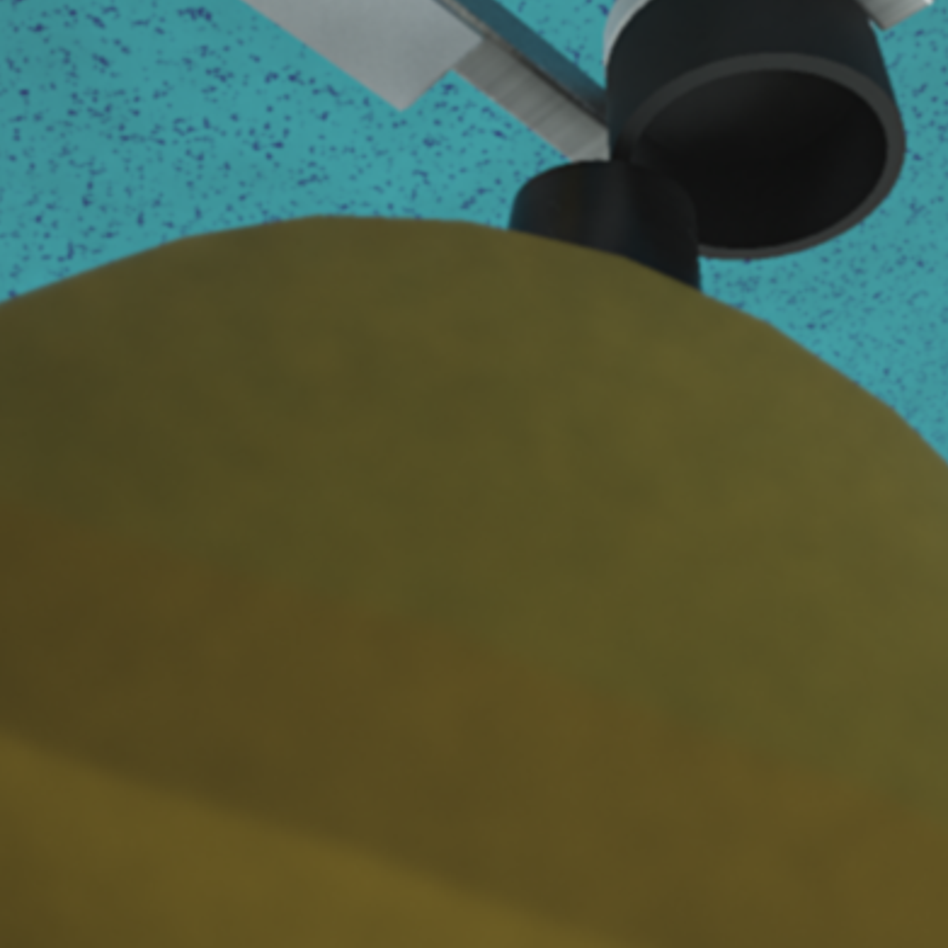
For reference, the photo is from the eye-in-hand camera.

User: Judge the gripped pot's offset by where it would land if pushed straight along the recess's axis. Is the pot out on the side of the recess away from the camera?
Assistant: Yes
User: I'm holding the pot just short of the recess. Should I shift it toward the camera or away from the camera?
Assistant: I should shift it toward the camera.
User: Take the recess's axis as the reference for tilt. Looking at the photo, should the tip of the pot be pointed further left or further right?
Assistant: It should be pointed further left.
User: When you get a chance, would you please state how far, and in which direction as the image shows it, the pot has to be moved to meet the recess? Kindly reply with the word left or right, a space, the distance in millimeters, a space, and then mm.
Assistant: right 25.3 mm
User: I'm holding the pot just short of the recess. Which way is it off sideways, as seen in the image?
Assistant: Left.
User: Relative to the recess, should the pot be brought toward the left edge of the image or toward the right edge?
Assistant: It should be brought toward the right edge.
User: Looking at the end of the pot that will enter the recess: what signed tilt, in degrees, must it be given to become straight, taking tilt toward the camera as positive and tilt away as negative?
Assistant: -5°
